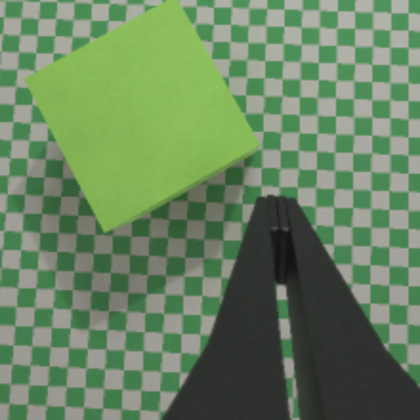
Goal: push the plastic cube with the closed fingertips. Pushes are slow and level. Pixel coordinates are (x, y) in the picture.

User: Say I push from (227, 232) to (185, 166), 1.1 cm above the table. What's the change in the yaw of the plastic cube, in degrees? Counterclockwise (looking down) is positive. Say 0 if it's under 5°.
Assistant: 0

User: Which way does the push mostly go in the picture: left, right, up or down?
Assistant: up
